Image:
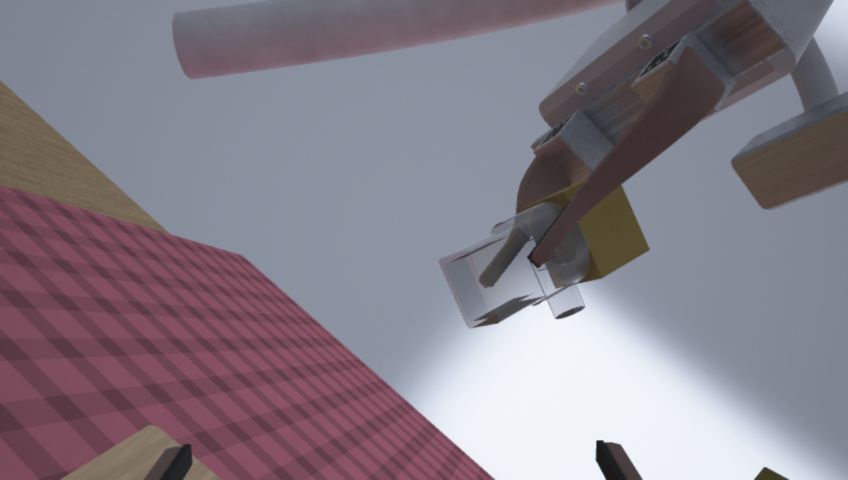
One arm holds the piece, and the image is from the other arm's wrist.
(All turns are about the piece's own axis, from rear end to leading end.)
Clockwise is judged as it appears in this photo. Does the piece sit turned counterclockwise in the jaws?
no
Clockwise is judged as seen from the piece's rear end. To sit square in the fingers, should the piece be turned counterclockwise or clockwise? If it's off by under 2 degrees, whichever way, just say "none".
clockwise
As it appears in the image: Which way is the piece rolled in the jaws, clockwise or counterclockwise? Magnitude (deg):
5 degrees clockwise
